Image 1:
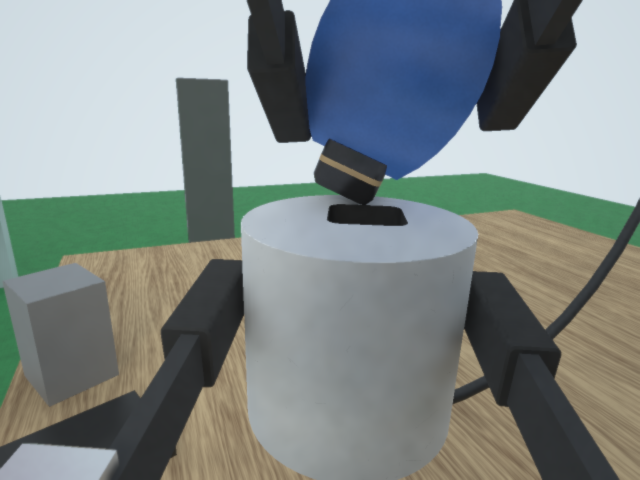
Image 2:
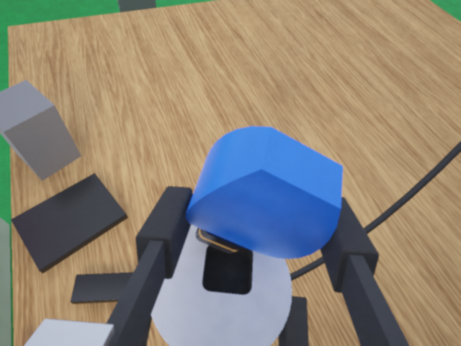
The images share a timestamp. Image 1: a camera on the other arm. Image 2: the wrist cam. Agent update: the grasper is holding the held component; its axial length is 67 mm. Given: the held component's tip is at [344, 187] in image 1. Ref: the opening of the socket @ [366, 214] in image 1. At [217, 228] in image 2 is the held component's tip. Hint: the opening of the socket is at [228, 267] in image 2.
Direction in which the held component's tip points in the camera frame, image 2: [-0.42, 0.42, 0.80]
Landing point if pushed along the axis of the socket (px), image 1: [343, 200]

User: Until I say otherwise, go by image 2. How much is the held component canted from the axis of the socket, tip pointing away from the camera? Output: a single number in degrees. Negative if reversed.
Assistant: 4.1

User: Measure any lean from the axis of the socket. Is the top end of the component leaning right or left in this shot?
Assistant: Right.

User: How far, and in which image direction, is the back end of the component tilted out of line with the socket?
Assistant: 21.4° to the right

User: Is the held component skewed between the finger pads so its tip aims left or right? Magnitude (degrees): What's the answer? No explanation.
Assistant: Left, 26.1°
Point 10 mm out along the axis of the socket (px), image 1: [368, 179]

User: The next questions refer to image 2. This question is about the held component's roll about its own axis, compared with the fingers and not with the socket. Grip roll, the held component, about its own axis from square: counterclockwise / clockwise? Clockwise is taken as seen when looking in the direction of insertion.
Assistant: Clockwise
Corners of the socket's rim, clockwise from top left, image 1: [329, 203], [400, 206], [409, 226], [325, 223]
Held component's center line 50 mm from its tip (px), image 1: [416, 28]
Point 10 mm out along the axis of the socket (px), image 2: [230, 260]
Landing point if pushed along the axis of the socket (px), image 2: [217, 231]

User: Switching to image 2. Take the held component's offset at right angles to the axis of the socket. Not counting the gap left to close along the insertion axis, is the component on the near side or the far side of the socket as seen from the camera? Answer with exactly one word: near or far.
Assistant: far

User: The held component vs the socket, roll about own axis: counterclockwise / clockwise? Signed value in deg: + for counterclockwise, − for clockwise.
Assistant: -8.8

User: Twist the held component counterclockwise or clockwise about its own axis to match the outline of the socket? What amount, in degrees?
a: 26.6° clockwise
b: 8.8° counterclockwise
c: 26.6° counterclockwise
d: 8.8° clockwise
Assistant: b

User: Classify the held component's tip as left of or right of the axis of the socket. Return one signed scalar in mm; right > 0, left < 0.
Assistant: -8

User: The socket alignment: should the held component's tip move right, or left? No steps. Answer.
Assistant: Right
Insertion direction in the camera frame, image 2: [-0.08, 0.57, 0.82]
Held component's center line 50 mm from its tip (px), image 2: [274, 188]

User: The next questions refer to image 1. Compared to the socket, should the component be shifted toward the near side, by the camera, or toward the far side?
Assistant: Toward the near side, 17 mm.

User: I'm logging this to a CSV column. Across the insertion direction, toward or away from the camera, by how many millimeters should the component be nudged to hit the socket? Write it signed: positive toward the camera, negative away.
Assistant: 17
